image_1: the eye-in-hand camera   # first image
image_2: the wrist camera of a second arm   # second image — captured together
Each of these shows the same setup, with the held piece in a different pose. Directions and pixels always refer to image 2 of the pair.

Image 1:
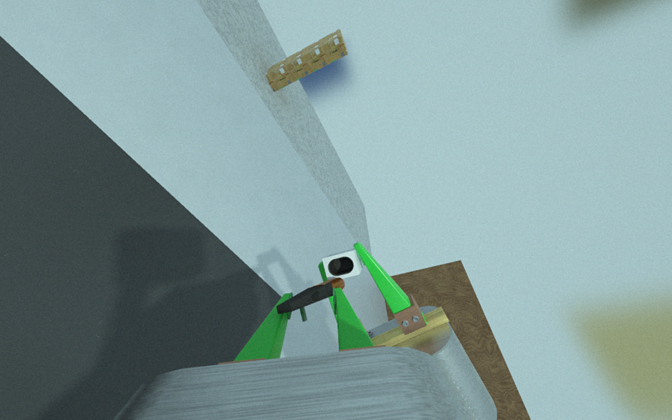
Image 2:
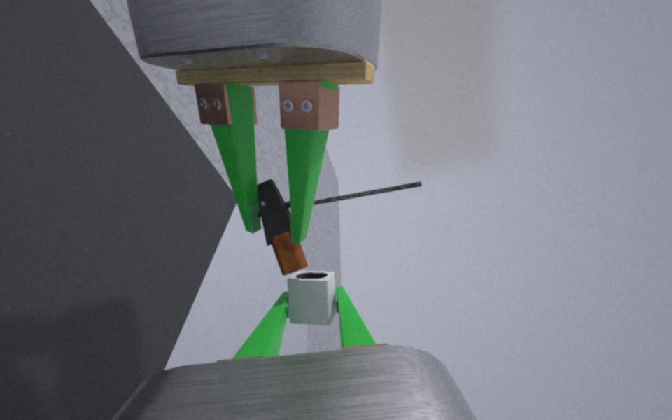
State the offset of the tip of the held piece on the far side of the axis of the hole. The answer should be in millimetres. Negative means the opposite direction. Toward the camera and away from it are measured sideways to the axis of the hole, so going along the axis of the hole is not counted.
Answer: -8

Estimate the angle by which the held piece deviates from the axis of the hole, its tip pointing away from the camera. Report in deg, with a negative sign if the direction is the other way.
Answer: -10
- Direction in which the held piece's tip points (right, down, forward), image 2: [0.35, 0.93, -0.09]
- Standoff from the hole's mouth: 6 mm

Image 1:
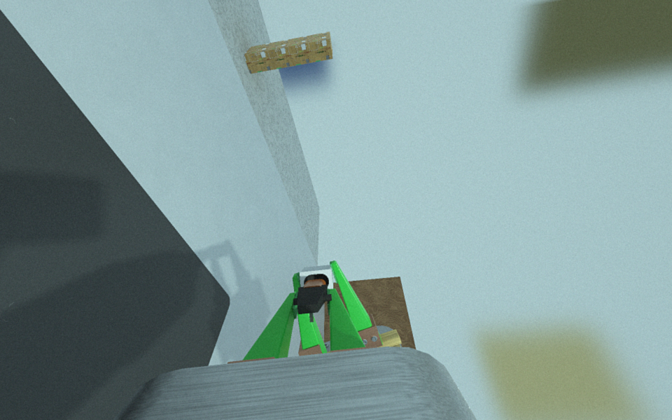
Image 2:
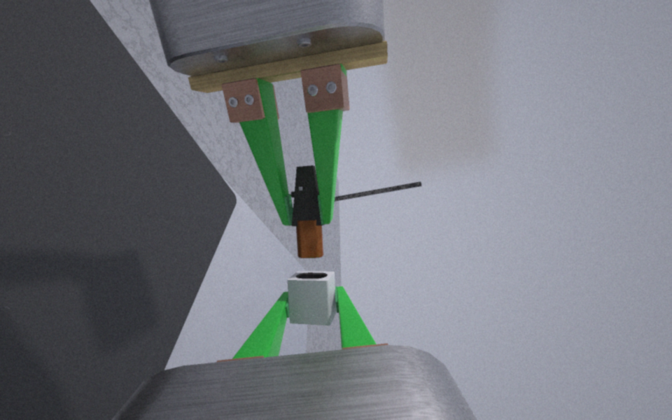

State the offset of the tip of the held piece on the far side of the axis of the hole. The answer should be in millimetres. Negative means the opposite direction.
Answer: 0

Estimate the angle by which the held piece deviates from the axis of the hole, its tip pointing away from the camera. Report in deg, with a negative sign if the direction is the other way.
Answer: 0
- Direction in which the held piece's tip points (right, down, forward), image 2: [0.05, 1.00, 0.03]
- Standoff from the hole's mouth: 11 mm

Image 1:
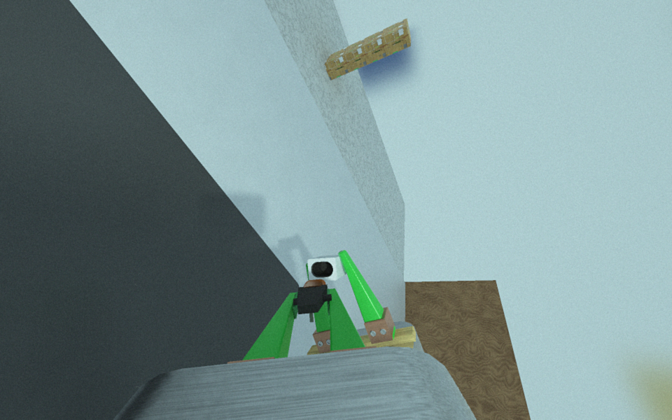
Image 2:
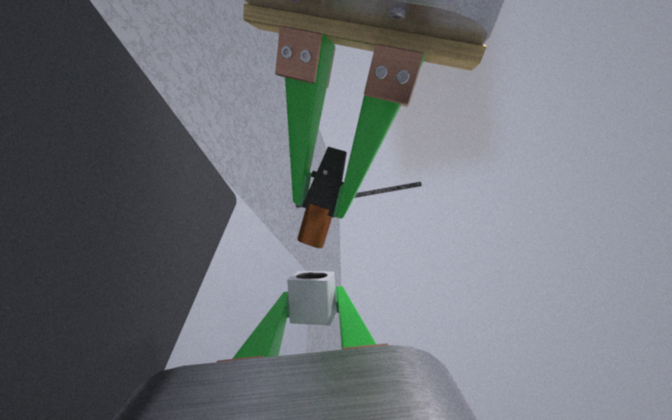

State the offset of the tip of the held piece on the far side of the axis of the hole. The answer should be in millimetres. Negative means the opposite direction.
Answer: -8

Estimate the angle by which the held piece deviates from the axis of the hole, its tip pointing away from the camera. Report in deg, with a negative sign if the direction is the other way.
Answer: 8
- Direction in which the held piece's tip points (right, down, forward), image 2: [-0.29, 0.95, 0.13]
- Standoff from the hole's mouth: 20 mm

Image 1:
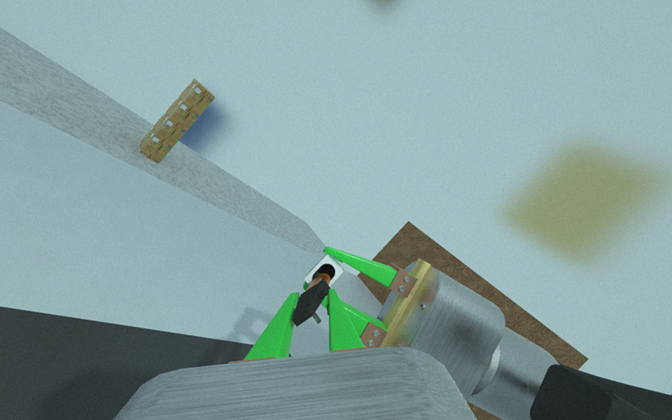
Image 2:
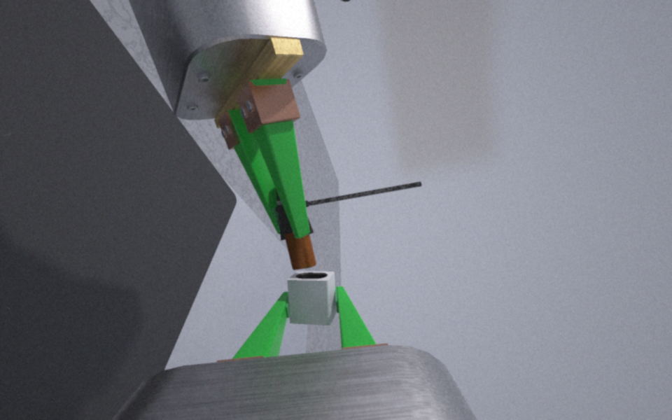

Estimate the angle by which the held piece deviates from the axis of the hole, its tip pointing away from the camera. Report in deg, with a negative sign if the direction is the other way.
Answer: -3
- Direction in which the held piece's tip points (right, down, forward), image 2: [0.23, 0.97, 0.00]
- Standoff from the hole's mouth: 5 mm

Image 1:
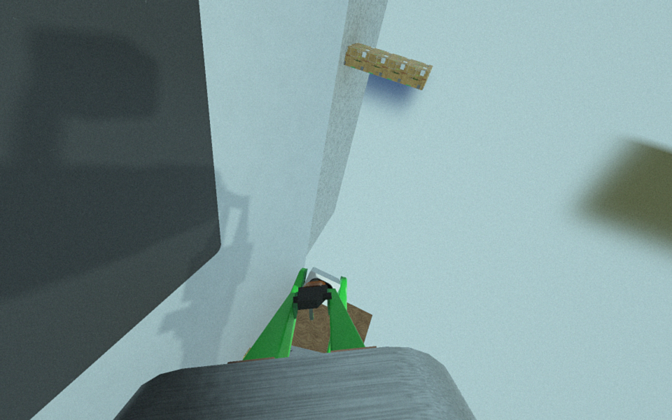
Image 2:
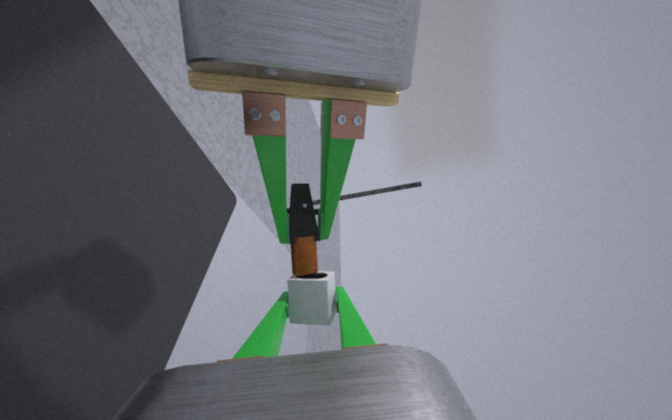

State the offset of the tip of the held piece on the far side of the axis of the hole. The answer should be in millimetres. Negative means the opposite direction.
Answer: 1

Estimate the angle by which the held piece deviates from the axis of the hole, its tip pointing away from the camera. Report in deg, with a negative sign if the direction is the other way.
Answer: -2
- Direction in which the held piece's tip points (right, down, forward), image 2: [0.06, 1.00, 0.00]
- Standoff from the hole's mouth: 2 mm
